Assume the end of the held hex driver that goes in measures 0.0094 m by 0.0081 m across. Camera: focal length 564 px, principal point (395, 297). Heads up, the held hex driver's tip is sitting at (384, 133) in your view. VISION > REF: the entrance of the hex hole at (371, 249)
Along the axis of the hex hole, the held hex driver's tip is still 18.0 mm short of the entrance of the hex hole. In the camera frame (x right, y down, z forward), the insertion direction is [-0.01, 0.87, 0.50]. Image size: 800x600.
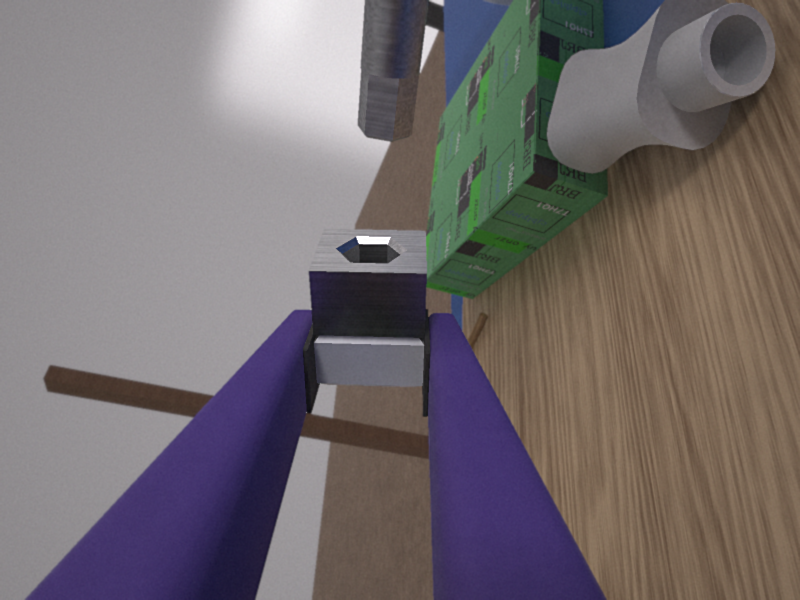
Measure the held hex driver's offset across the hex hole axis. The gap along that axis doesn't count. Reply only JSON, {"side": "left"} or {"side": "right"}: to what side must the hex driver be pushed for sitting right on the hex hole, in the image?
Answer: {"side": "left"}
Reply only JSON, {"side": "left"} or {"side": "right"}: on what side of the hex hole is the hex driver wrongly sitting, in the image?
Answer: {"side": "right"}
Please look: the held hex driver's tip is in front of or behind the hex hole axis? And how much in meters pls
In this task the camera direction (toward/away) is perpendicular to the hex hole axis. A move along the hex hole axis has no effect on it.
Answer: behind, 0.007 m
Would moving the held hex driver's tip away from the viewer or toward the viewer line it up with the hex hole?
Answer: toward
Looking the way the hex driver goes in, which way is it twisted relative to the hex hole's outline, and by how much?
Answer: Clockwise, 11°
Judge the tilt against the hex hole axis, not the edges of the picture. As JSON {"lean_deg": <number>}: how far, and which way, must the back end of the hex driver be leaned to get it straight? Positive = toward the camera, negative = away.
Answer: {"lean_deg": -5}
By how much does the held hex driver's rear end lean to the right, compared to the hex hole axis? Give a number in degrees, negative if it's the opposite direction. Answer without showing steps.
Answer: +5
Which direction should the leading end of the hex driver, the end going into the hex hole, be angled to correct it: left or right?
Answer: right
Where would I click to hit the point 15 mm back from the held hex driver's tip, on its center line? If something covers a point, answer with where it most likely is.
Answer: (393, 35)
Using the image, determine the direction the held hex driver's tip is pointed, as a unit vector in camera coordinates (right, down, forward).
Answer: [-0.10, 0.82, 0.57]
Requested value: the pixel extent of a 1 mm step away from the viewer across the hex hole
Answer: 2.5
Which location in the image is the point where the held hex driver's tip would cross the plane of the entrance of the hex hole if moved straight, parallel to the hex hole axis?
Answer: (384, 233)
